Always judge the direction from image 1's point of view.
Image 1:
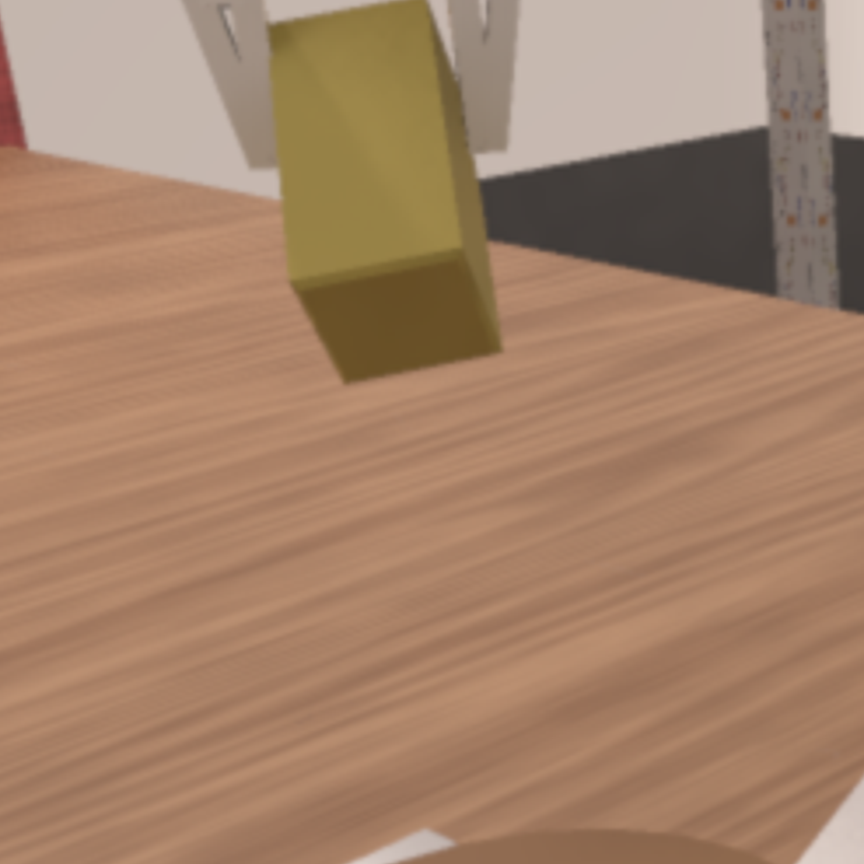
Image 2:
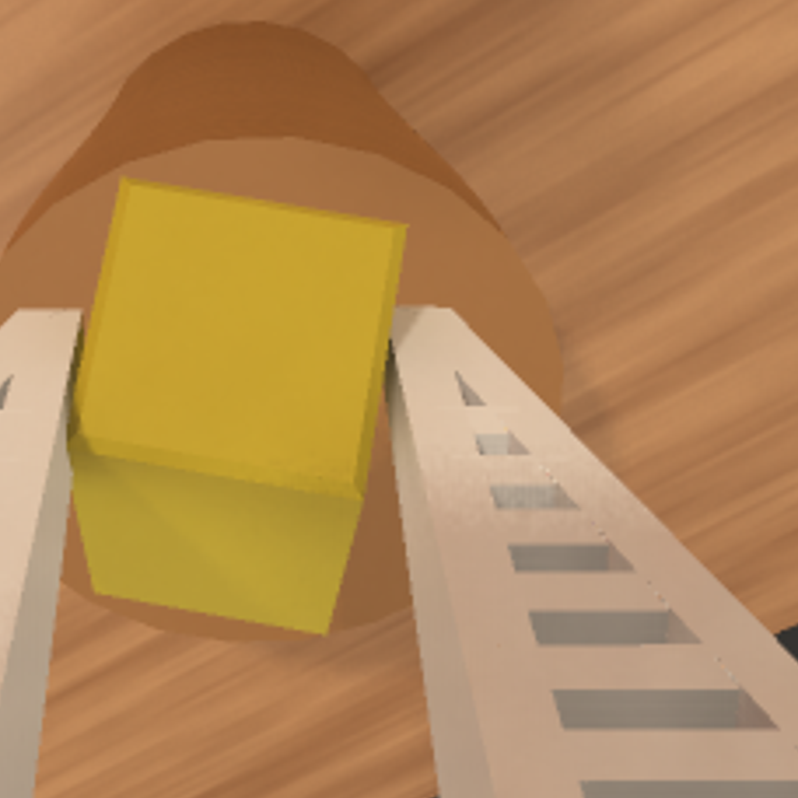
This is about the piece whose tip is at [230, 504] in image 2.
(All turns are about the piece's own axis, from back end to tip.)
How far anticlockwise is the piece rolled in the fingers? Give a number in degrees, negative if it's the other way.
10
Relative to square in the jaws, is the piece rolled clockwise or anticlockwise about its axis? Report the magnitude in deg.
anticlockwise, 10°
